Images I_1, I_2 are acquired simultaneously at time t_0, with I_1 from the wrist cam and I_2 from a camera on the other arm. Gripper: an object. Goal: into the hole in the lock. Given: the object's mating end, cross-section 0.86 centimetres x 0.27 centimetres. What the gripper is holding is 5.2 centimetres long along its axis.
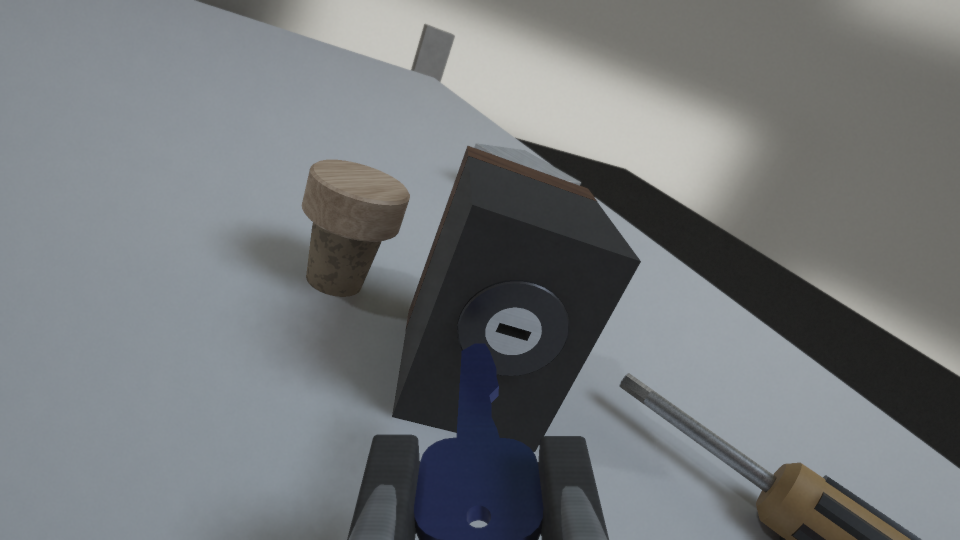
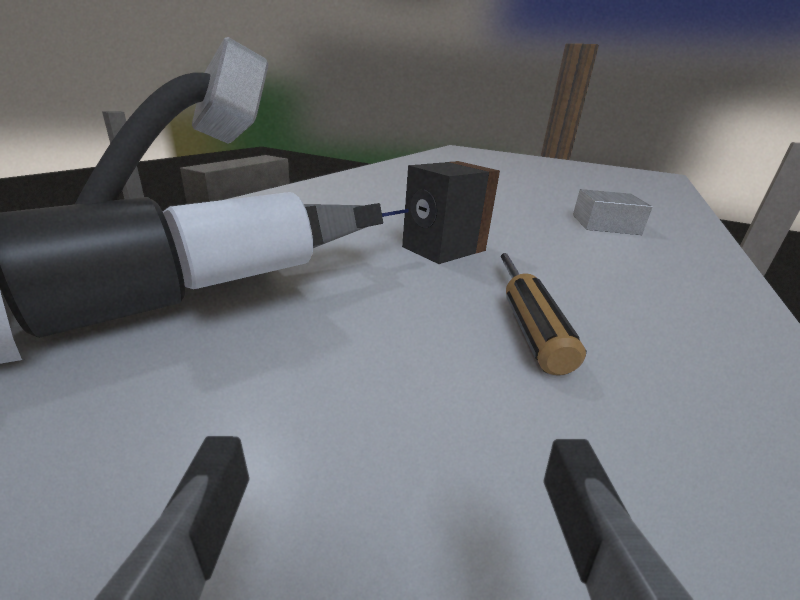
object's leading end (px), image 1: [479, 348]
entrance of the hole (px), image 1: [513, 331]
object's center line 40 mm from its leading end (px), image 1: [478, 484]
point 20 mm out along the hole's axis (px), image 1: [522, 381]
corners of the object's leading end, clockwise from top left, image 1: [474, 343], [485, 343], [485, 352], [474, 352]
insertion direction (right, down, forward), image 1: [-0.04, -0.45, 0.89]
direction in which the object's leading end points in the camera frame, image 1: [0.00, -0.46, 0.89]
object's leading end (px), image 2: [407, 210]
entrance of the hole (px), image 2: [422, 208]
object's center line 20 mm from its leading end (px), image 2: [386, 214]
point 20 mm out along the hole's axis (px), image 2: [403, 212]
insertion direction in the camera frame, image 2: [0.76, -0.27, 0.59]
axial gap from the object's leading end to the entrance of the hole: 8 mm
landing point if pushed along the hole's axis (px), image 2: [414, 209]
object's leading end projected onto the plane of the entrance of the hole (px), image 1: [478, 330]
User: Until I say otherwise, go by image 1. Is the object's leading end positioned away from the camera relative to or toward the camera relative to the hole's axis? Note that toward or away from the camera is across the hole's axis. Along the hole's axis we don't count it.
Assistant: toward
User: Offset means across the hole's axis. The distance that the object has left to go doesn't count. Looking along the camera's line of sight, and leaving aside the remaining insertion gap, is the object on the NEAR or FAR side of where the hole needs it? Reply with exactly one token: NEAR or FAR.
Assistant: NEAR
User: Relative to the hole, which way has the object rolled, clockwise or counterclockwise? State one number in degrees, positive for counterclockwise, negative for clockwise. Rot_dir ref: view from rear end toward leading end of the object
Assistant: 20
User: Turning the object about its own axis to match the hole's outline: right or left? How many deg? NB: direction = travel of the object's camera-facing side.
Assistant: right, 20 degrees
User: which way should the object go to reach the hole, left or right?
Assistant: right
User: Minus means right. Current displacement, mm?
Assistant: 9 mm
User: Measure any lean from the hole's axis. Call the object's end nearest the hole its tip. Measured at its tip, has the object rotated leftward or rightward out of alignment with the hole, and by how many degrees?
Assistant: Rightward, 3°
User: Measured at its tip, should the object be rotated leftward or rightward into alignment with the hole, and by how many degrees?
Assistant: Leftward, 3°
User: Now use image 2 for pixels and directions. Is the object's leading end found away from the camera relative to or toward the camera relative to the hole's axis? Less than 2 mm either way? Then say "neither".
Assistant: away
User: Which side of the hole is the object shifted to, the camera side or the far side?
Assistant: The far side, 9 mm.
